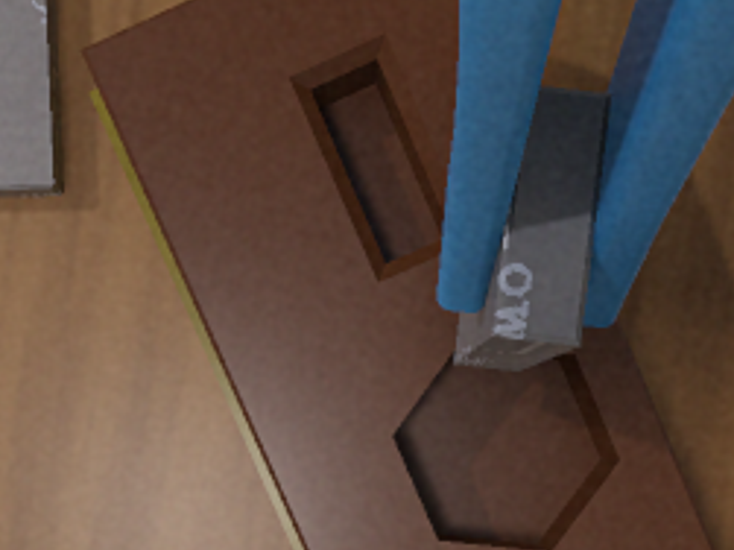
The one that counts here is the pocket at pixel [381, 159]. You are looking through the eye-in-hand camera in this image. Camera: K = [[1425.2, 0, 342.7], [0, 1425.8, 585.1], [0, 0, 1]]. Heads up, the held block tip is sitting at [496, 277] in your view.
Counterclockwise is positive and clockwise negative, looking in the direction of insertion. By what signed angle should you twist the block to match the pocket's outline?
+30°
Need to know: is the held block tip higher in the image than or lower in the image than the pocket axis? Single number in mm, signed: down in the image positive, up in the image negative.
15.1
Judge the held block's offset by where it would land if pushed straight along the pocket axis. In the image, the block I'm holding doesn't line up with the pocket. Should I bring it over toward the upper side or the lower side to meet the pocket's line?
upper
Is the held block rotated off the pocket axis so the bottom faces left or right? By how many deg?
0 degrees
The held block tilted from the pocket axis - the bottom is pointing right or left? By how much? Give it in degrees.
0 degrees
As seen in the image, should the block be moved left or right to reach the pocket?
Left
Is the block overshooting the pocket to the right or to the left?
right
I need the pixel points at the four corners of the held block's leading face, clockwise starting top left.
[479, 187], [534, 193], [513, 366], [458, 360]
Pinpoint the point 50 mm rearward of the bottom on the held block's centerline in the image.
[551, 215]
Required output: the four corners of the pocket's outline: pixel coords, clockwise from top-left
[309, 85], [377, 54], [453, 231], [386, 262]
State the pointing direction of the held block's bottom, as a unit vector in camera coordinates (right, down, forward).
[0.00, -0.10, 0.99]
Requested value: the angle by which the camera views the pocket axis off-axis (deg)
11 degrees
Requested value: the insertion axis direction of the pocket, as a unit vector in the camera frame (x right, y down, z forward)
[0.00, -0.10, 0.99]
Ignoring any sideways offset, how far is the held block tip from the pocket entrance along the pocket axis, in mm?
Hard to tell from nearly end-on: about 0 to 7 mm. A look from the side would settle it.
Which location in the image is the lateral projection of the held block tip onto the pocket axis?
[382, 155]
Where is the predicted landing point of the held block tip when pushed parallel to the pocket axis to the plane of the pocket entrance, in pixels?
[494, 279]
